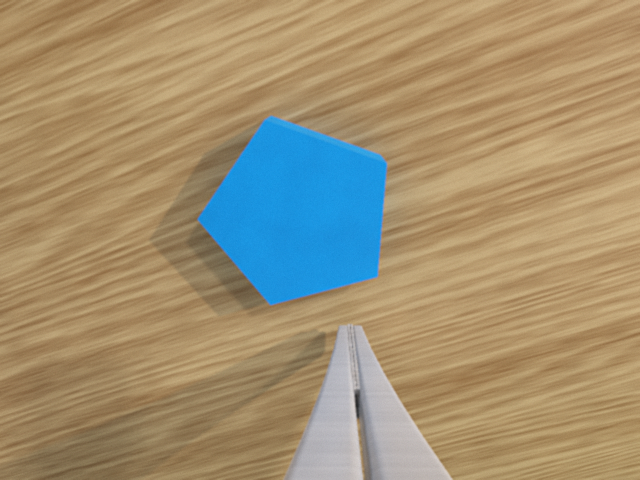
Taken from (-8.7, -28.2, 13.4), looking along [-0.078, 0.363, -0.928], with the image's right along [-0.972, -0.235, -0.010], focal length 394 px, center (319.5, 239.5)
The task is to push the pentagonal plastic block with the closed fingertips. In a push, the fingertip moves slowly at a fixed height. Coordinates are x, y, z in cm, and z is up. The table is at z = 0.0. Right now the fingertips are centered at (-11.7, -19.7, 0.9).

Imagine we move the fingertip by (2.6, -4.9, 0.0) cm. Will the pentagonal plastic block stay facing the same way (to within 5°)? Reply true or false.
false

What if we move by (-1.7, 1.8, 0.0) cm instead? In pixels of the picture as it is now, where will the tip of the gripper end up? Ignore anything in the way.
(378, 382)
